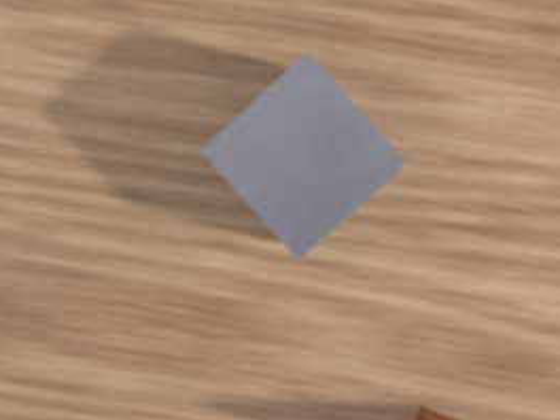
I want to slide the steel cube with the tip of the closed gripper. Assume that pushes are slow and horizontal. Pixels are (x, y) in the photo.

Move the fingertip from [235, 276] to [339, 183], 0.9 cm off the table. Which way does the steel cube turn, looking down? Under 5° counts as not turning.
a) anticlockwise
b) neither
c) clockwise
a
